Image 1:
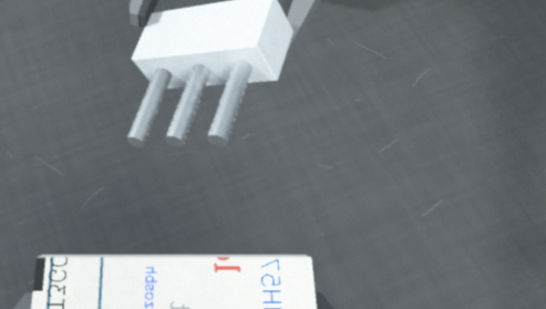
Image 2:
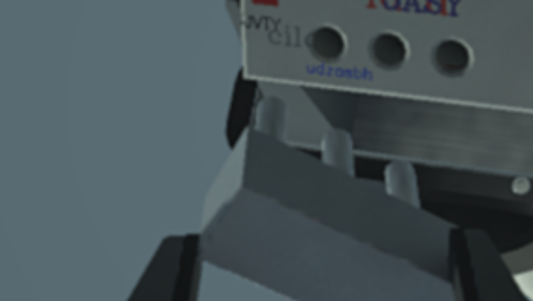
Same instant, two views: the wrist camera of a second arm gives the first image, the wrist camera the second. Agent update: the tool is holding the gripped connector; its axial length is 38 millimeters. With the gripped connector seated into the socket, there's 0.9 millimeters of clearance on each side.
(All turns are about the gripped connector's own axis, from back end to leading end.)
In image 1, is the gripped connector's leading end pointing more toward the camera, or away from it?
Toward

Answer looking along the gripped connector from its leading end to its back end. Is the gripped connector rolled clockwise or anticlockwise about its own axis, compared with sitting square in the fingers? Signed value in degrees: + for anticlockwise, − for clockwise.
30
